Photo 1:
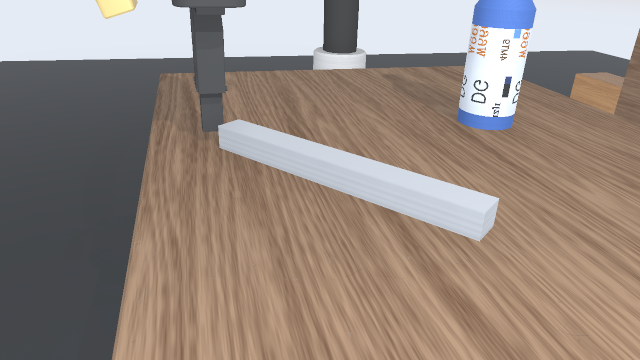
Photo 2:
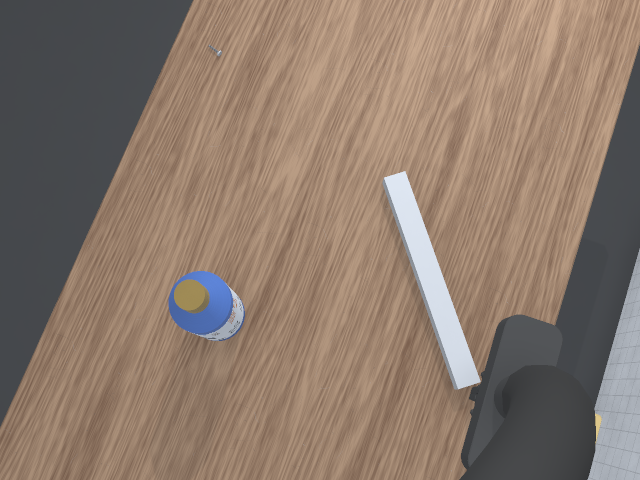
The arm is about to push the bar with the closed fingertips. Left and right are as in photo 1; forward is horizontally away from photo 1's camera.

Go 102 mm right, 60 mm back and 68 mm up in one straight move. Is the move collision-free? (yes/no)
no
